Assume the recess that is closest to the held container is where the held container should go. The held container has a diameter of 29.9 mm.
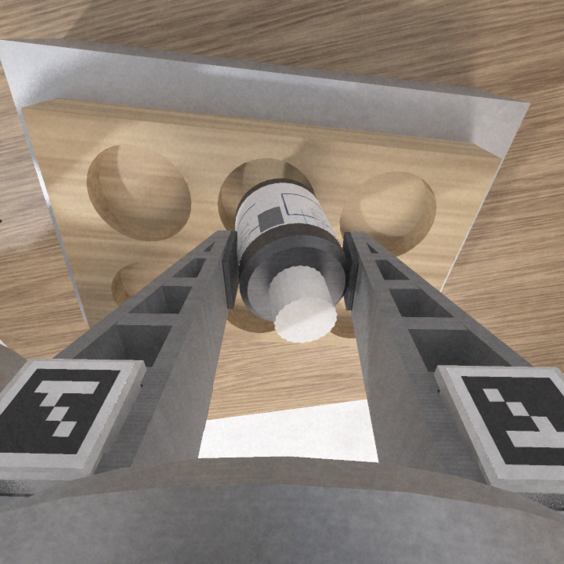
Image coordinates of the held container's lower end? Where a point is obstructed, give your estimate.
(277, 217)
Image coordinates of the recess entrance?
(267, 208)
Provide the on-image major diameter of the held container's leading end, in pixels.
74
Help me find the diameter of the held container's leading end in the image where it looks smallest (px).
66
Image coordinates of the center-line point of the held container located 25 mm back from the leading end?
(288, 257)
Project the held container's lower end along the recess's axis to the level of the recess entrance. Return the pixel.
(277, 210)
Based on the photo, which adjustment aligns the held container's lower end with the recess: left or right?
left
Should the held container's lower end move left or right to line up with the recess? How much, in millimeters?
3.8 mm left
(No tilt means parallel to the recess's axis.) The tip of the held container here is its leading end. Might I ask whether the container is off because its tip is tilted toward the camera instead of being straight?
Yes
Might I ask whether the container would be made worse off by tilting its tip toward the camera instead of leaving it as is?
Yes
